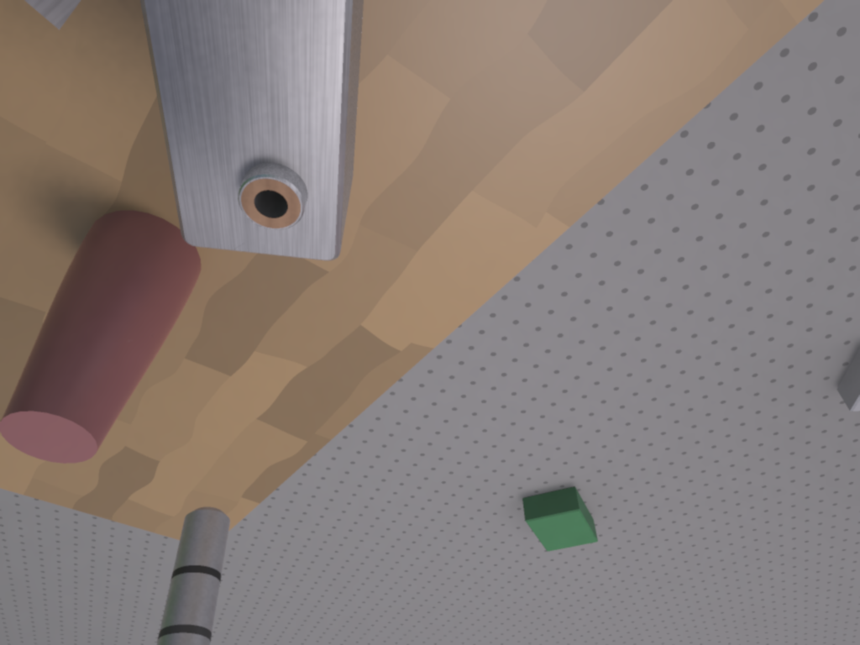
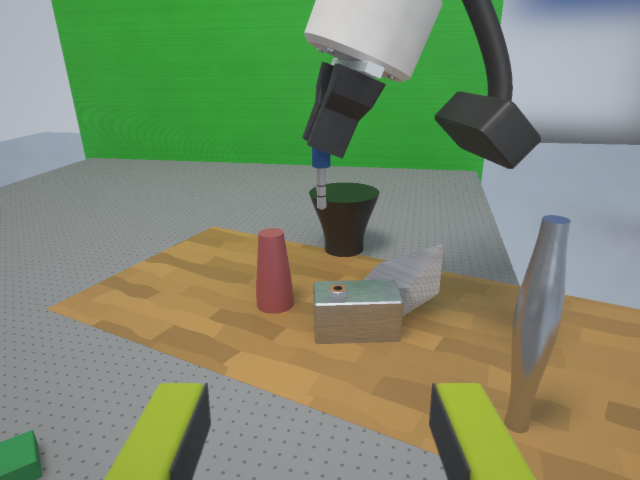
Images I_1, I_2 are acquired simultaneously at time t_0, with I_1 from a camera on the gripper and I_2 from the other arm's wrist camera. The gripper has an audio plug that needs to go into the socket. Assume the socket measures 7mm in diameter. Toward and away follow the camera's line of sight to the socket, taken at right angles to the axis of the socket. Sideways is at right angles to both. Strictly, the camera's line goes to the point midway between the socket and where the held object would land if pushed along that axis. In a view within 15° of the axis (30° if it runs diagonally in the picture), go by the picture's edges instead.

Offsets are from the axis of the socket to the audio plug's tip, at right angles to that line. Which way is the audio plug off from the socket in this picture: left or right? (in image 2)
left

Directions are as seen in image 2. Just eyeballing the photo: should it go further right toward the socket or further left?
It should go further right.

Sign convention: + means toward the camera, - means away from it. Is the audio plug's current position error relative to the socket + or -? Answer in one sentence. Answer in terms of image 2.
The error is +.

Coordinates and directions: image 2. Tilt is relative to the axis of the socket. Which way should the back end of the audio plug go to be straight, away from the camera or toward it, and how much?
Away from the camera, 4.3 degrees.

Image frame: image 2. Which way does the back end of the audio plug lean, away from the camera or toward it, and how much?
Toward the camera, 4.3 degrees.

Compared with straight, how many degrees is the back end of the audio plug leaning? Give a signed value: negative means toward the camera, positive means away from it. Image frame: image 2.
-4.3°
